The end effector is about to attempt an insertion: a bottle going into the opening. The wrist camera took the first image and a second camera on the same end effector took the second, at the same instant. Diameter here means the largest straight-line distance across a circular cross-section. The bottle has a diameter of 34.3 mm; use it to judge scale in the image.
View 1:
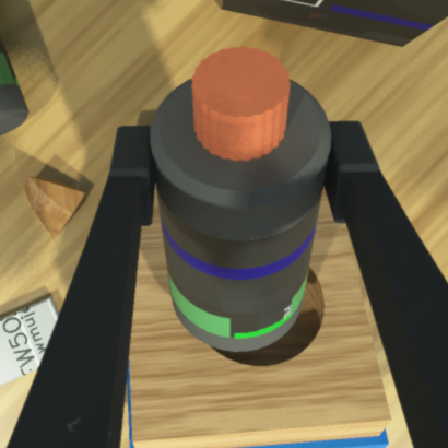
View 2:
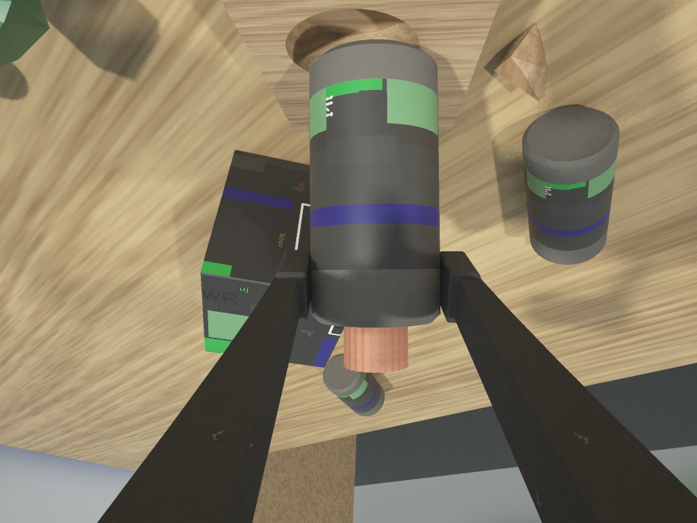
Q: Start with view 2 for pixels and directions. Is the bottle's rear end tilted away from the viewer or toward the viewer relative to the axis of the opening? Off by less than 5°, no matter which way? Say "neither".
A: neither

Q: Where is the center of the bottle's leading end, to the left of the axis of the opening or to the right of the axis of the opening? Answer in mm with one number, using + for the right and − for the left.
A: 5.5

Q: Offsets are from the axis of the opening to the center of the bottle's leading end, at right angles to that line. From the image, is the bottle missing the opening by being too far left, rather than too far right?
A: No

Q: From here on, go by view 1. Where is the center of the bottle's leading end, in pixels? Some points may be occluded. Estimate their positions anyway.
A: (236, 292)

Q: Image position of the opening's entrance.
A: (256, 299)

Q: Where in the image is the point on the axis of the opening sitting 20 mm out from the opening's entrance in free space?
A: (260, 267)

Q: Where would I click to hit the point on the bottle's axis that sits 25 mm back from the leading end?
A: (237, 243)

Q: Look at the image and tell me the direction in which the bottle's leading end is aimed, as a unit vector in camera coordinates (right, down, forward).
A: [0.07, 0.62, 0.78]

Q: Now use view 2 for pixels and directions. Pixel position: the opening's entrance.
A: (352, 49)

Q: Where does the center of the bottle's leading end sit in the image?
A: (372, 66)

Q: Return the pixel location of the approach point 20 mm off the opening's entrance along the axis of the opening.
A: (352, 121)

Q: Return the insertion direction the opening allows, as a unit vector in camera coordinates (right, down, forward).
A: [0.01, -1.00, 0.08]

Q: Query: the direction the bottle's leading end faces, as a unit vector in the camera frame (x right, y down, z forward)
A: [-0.01, -1.00, 0.02]

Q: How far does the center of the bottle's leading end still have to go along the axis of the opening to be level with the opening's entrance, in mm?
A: 4.6 mm

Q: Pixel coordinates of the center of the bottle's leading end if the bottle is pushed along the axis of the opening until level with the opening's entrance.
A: (373, 50)

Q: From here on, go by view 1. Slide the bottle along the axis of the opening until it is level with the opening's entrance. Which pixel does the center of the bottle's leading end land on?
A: (235, 299)

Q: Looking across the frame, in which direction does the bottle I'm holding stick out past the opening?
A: To the left.
